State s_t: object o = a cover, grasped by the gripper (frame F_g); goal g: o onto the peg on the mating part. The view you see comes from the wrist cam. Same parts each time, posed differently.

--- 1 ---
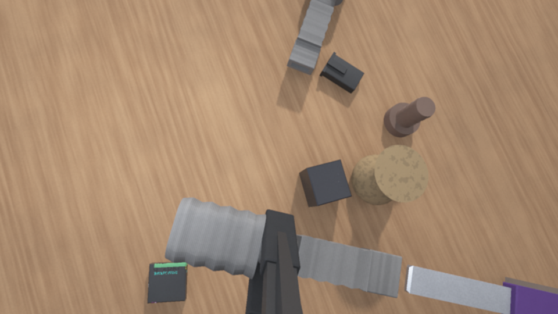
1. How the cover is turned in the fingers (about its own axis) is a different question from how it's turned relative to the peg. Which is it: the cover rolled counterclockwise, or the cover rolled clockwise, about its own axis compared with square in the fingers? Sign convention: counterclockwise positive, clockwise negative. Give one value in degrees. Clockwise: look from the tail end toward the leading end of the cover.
31
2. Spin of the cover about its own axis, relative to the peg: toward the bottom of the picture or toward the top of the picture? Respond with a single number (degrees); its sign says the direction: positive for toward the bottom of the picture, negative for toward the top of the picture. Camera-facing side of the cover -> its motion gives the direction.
-1
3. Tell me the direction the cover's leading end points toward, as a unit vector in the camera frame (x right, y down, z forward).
[0.96, 0.25, 0.10]

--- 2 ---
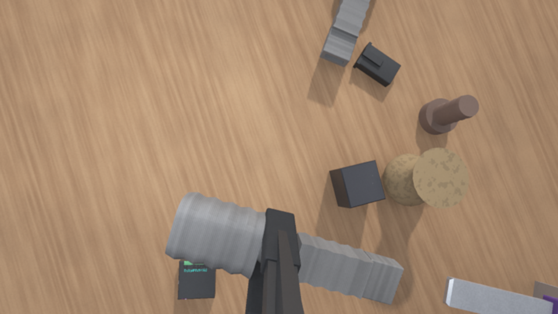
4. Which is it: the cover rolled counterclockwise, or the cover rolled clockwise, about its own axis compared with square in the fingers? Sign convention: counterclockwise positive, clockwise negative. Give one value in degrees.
13
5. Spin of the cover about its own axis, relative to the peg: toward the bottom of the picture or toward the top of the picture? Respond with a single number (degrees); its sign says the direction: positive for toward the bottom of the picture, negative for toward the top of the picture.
12
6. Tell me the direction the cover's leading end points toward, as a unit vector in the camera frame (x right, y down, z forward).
[0.95, 0.29, 0.10]
